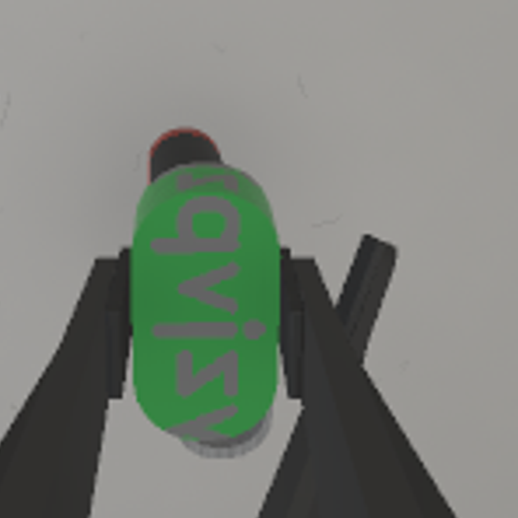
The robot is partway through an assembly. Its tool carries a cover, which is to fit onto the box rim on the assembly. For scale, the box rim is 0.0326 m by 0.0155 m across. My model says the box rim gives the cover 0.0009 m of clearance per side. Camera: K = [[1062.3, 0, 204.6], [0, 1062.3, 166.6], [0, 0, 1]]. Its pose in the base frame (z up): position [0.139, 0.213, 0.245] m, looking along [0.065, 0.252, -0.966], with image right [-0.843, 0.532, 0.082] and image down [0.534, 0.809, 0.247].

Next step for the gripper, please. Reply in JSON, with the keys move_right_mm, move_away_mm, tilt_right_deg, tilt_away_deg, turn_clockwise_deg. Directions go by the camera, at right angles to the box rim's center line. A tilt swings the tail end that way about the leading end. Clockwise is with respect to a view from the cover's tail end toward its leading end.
{"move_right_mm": 0.1, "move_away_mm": 15.4, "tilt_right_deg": 4, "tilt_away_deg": -3, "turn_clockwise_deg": 0}

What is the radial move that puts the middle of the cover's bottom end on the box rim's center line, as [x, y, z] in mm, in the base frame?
[5.2, 14.5, 0.0]

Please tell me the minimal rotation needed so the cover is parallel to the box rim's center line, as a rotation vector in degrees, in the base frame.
[1, -5, 0]

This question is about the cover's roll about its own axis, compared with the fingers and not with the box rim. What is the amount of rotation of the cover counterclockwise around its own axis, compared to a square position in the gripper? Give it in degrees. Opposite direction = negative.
0

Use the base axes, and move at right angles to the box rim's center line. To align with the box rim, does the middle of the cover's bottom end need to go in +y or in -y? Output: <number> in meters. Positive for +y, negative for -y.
+0.0145
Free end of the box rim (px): [223, 364]
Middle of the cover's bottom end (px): [203, 281]
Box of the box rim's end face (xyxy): [172, 264, 273, 459]
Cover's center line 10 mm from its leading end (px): [205, 311]
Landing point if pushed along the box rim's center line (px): [201, 272]
